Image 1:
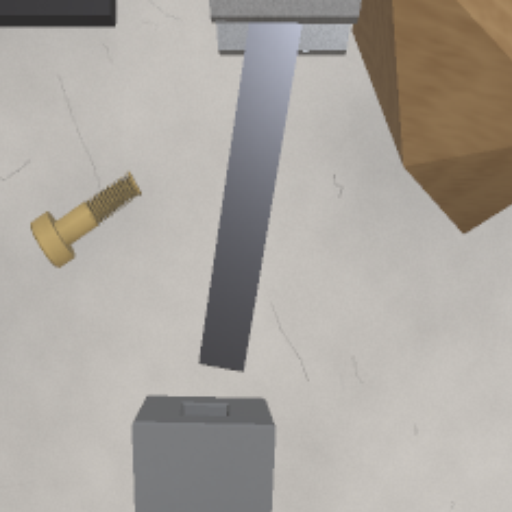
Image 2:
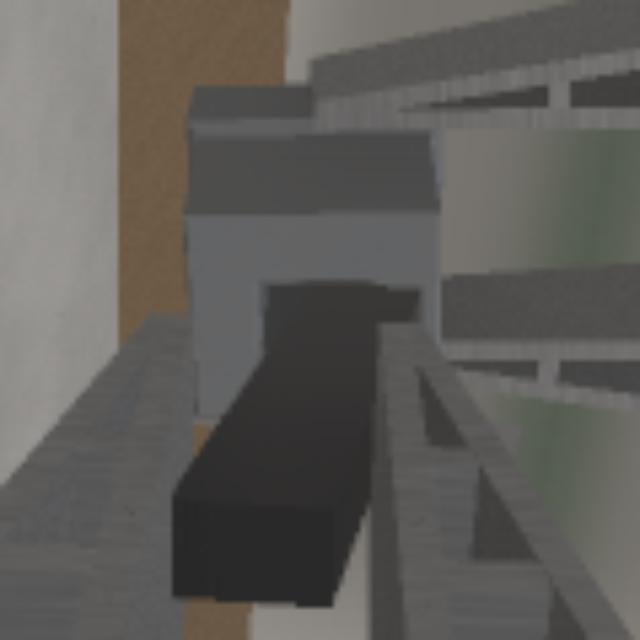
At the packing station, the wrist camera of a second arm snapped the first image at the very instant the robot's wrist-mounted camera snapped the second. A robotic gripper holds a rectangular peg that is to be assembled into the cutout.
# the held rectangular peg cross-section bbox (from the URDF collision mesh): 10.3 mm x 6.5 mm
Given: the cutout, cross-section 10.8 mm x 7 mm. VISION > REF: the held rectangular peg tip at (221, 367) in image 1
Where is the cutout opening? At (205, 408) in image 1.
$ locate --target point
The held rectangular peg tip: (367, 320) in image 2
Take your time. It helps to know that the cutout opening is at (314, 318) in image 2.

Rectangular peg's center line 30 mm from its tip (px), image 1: (258, 133)
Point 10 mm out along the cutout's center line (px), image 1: (205, 340)
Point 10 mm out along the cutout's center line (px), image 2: (313, 358)
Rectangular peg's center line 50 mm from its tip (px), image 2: (283, 486)
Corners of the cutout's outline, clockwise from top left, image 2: (257, 285), (369, 283), (370, 351), (260, 353)
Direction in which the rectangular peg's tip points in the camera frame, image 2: [0.12, -0.36, 0.92]
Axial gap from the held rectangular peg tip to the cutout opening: 6.8 mm
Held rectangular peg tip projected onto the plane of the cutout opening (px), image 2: (366, 293)
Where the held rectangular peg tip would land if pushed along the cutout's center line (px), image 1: (220, 414)
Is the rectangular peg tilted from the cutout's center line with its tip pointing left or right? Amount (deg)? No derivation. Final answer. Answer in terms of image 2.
Right, 7°
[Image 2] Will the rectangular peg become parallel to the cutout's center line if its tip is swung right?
No
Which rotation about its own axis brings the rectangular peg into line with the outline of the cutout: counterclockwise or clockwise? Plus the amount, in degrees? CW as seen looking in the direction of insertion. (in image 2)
Counterclockwise, 2°
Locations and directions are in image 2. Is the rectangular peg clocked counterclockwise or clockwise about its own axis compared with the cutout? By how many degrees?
Clockwise, 2°
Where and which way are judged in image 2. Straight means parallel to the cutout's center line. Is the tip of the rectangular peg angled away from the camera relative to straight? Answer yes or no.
yes
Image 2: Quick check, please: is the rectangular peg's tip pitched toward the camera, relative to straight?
No
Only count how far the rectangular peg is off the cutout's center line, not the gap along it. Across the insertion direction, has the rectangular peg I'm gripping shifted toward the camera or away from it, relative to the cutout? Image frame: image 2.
It has shifted toward the camera.
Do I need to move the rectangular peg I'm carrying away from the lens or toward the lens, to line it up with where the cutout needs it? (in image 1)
I need to move it away from the lens.
